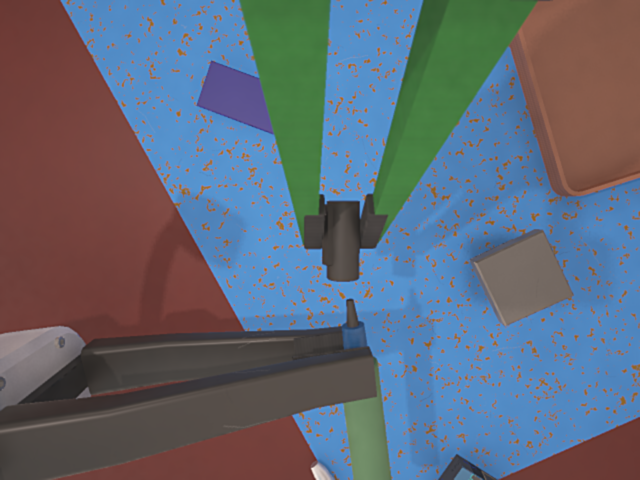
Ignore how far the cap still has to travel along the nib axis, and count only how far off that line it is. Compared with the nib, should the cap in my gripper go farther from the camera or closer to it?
It should go closer to the camera.
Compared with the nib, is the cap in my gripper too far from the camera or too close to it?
It's too far from the camera.
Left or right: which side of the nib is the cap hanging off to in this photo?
left
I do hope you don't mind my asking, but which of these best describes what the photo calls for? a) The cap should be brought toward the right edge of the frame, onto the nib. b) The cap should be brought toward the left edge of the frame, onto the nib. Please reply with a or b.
a
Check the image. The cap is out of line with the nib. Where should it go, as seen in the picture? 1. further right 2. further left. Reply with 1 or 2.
1
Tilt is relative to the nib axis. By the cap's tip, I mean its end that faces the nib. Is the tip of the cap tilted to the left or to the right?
The tip is tilted to the left.
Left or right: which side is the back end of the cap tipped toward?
Right
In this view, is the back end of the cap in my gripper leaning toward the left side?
No
